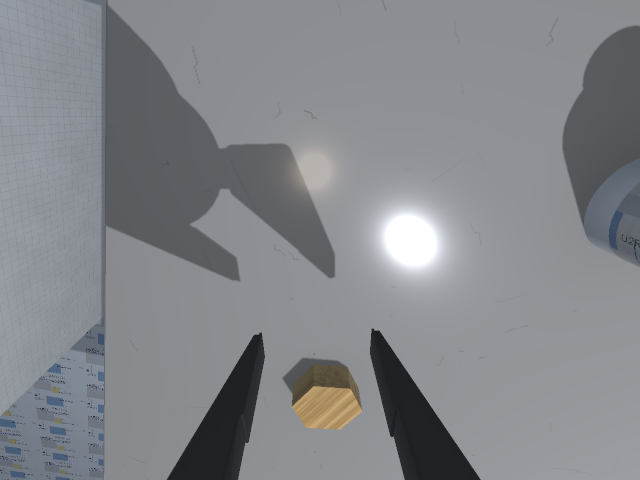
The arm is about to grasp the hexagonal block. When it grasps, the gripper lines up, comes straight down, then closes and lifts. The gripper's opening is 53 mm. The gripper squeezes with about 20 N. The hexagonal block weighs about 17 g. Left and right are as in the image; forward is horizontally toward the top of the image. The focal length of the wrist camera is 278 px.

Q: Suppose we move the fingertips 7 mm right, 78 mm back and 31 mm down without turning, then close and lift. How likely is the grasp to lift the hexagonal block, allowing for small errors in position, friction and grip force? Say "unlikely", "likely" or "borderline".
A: likely

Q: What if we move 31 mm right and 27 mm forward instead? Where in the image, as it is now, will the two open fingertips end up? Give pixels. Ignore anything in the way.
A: (327, 298) and (442, 294)

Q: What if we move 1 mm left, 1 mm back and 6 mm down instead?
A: (264, 336) and (366, 333)

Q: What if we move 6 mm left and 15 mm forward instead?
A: (248, 320) and (360, 317)

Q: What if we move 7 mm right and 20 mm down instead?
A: (281, 317) and (375, 314)

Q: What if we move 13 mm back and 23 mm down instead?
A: (271, 331) and (361, 328)

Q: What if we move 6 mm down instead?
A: (265, 335) and (368, 332)
